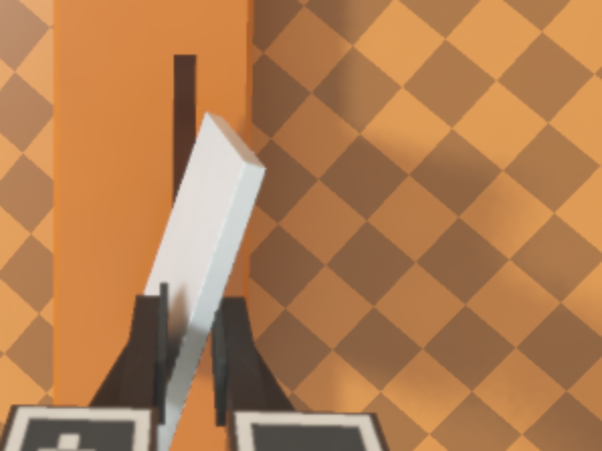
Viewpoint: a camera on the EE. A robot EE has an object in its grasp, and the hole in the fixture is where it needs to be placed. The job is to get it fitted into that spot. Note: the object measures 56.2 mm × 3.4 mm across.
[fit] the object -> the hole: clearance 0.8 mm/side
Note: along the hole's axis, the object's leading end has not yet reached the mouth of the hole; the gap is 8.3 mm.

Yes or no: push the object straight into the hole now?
No. Tilt the object's back end 7 degrees to the left, pivoting on its leading end. Turn it 18 degrees anticlockwise, as seen from its back end. Move the object 2.8 mm to the right and 9.0 mm toward the viewer. Then push it straight in.
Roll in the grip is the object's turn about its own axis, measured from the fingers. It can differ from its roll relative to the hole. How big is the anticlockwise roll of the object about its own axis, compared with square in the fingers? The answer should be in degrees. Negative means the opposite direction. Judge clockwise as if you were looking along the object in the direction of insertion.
-18
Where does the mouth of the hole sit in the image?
[183, 189]
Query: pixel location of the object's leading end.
[168, 246]
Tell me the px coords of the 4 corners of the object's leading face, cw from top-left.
[206, 111], [222, 116], [131, 379], [115, 375]
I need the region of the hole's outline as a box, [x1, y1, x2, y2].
[170, 54, 197, 321]
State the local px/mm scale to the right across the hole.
4.7
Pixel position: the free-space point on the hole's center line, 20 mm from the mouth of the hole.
[184, 224]
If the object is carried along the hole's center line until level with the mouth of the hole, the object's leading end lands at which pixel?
[169, 230]
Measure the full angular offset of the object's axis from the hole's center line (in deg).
7 degrees
